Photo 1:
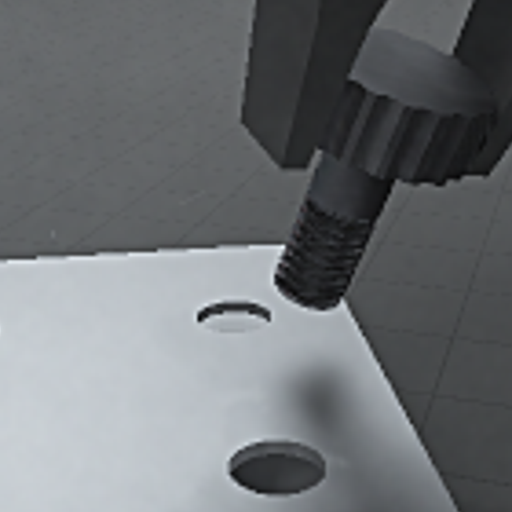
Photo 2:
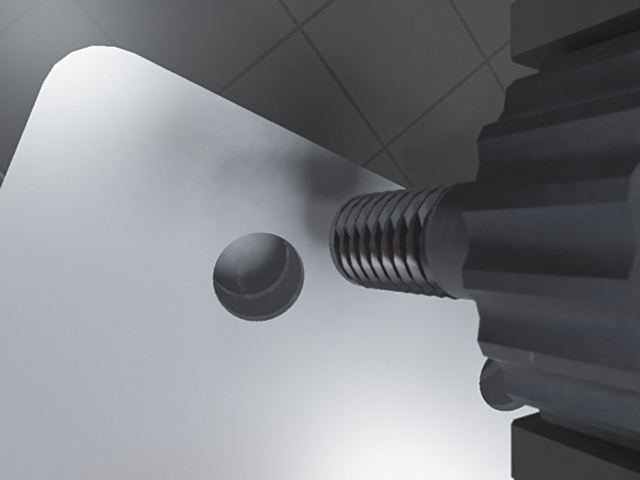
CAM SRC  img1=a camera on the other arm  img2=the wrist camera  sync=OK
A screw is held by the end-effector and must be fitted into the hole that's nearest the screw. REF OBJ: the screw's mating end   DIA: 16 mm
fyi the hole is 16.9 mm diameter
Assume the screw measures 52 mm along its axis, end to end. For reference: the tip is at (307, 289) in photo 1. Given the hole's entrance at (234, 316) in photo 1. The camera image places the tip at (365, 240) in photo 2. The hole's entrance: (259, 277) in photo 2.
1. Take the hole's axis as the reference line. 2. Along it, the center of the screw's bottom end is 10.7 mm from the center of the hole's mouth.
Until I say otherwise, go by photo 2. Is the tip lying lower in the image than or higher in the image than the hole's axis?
higher
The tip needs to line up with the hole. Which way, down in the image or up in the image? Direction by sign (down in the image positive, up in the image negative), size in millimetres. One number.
8.1
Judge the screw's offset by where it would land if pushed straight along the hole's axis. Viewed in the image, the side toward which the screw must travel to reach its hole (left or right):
Left
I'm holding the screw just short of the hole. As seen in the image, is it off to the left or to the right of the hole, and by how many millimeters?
To the right, 16.5 mm
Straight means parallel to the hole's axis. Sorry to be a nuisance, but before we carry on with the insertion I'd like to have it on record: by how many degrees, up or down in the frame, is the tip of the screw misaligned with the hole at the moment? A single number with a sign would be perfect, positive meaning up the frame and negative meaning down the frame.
-9°
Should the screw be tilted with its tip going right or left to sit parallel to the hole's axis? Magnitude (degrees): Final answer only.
right, 18°
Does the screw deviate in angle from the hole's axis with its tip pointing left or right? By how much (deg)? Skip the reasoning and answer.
left, 18°
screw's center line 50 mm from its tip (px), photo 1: (397, 73)
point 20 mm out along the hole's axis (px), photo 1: (232, 233)
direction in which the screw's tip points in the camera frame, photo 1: [-0.28, 0.77, 0.57]
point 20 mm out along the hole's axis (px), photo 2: (279, 313)
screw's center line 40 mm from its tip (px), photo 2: (603, 240)
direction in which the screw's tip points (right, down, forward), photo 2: [-0.55, 0.00, 0.84]
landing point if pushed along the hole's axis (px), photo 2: (346, 230)
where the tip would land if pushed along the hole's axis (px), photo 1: (306, 334)
